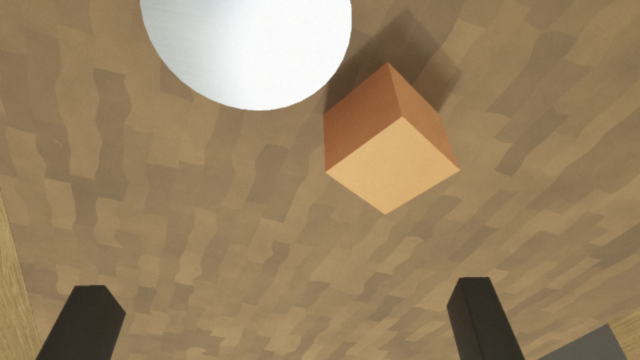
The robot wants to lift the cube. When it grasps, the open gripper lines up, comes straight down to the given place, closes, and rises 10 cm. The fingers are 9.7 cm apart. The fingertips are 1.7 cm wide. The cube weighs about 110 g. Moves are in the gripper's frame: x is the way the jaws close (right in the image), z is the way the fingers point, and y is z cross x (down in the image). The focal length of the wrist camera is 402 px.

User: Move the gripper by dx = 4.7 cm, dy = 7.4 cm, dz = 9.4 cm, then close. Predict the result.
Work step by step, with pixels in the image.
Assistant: Open fingertips: (298, 212) and (463, 208)
Their height above the table: 4.5 cm
Way in: clear.
The fingers overlap it by 0.4 cm from their tips.
They meet a corner or a slope.
That's too steep for friction to hold.
Answer: It slips out as the fingers close.

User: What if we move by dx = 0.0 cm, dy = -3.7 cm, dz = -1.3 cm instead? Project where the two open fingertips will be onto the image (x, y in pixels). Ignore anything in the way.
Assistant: (23, 270) and (511, 259)

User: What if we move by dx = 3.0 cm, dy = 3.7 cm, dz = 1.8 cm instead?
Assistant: (245, 302) and (496, 297)
